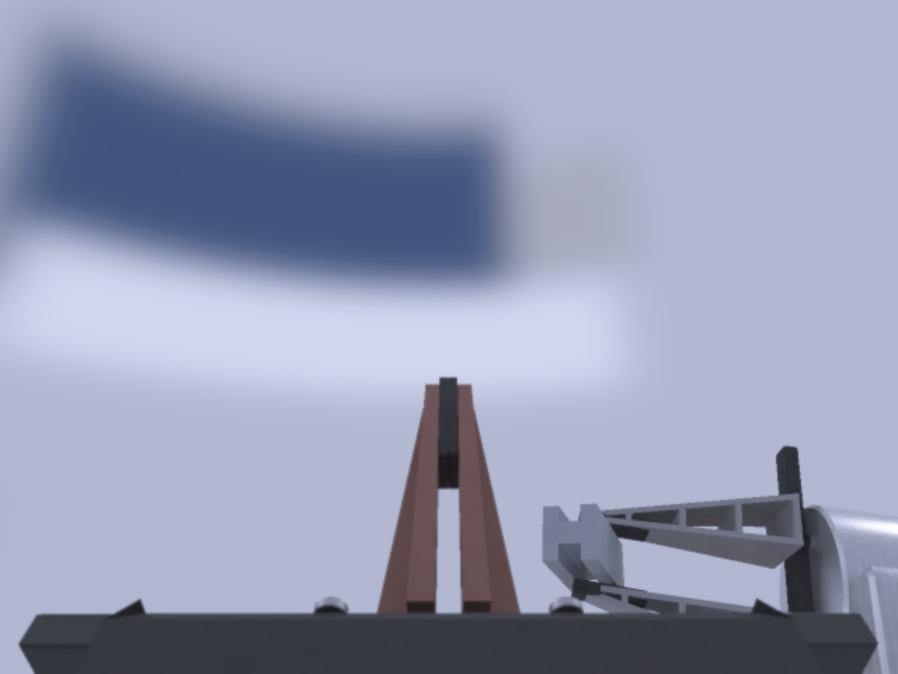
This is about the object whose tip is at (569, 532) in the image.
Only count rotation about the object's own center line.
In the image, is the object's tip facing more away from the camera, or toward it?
toward
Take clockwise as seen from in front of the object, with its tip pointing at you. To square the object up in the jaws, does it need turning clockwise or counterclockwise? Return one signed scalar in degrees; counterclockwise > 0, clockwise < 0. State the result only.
-6.0
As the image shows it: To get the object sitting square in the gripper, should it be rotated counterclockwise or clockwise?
clockwise
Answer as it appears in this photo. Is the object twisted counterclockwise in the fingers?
yes
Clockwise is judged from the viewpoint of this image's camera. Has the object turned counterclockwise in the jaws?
yes
